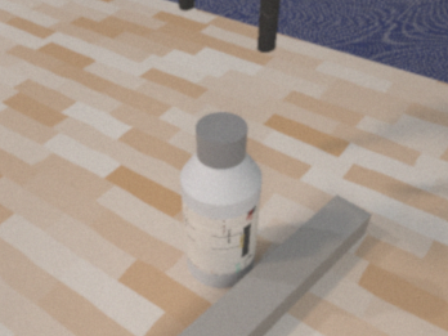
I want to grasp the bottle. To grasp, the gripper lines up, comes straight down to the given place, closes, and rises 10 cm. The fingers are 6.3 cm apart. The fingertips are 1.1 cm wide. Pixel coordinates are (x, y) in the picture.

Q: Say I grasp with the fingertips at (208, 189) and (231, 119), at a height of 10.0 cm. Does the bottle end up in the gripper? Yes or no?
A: Yes
